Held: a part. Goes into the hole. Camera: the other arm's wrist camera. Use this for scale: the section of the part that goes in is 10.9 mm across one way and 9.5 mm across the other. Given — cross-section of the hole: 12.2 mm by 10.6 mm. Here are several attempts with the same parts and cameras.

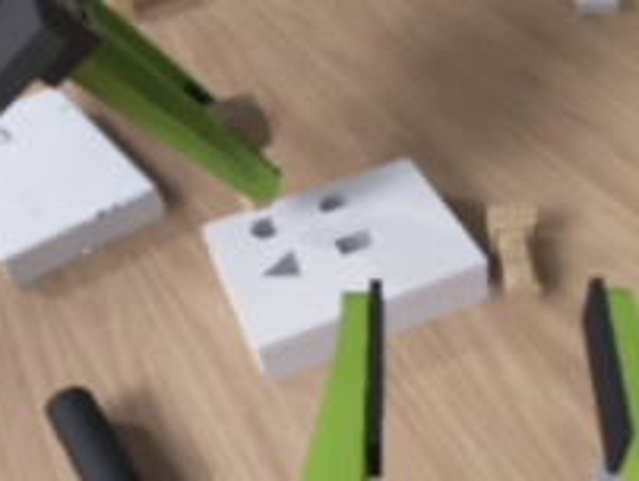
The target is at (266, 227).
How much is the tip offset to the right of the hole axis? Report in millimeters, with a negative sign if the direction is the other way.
0.0
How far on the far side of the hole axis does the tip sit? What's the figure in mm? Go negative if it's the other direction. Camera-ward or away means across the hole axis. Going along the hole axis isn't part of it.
0.0

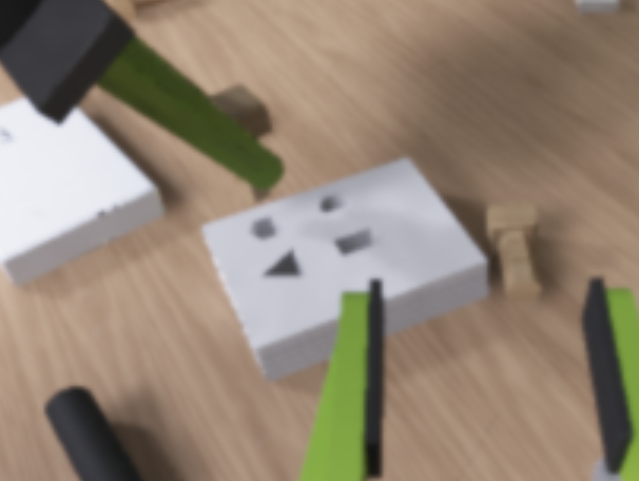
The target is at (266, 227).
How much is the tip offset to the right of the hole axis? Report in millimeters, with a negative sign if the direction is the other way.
-0.2
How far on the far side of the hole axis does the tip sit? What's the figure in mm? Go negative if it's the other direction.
4.2

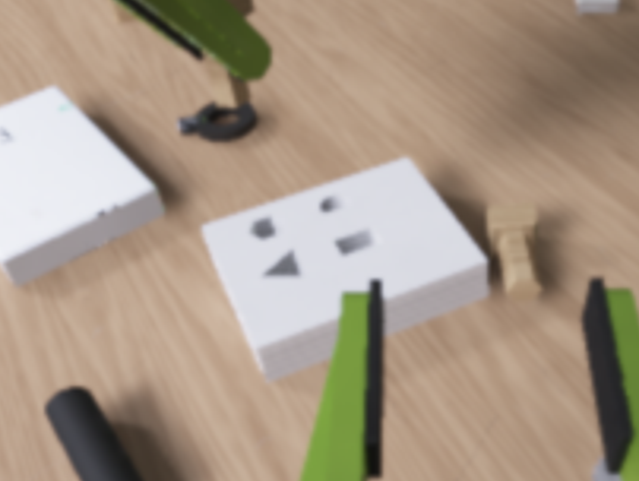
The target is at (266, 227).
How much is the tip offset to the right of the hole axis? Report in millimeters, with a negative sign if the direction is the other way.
1.1
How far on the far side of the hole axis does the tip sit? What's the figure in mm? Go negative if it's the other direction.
-8.3

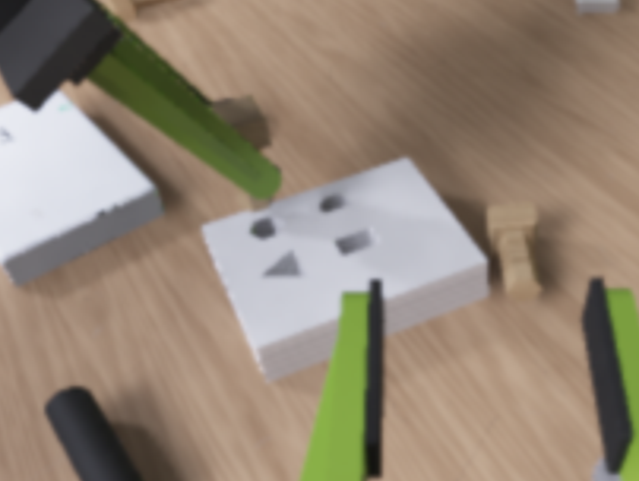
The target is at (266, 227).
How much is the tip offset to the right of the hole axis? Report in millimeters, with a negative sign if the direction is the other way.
-0.8
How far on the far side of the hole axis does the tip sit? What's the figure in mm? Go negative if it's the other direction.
5.0

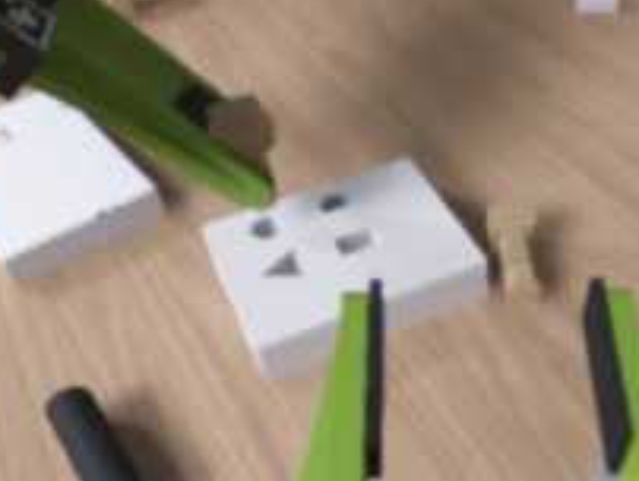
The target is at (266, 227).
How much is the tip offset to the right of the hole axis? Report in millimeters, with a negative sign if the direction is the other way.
0.8
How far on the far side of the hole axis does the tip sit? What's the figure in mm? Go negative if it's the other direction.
-1.3

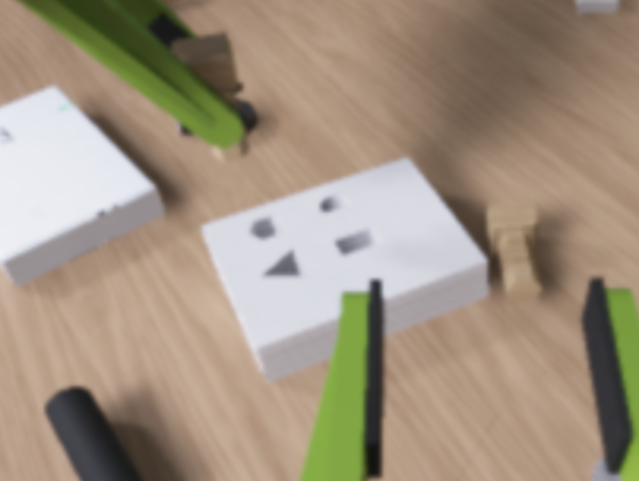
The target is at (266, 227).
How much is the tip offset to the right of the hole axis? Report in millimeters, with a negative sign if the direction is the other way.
-3.5
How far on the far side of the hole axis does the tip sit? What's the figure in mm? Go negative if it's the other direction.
1.7

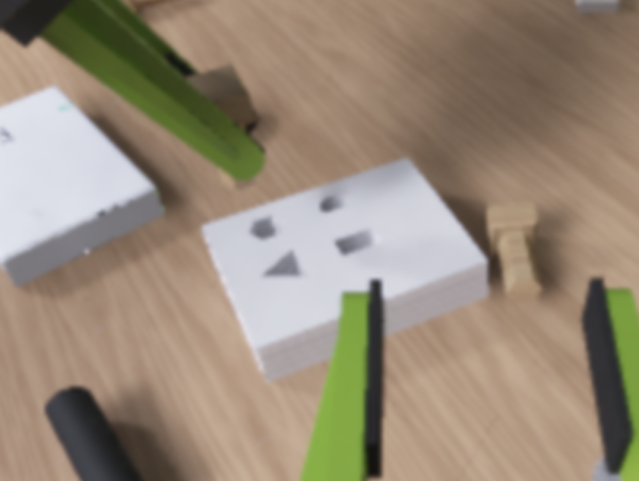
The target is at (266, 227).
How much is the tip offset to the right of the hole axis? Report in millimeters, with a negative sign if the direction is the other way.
-3.5
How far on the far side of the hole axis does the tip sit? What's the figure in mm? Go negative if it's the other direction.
-2.9

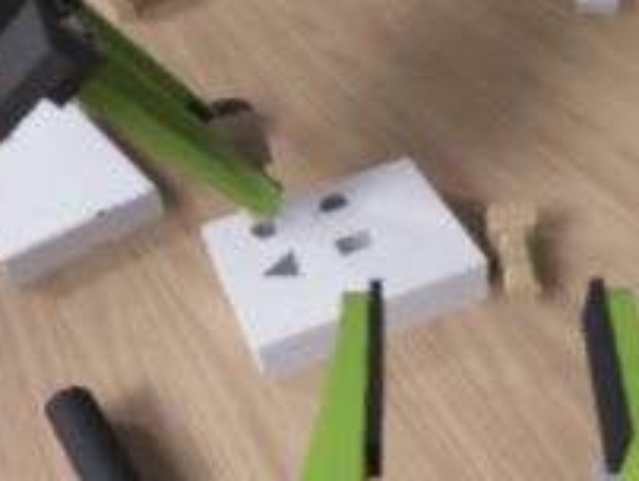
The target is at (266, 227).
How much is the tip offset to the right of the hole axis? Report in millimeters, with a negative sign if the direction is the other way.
-0.7
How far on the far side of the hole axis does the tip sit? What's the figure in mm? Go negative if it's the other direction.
2.1
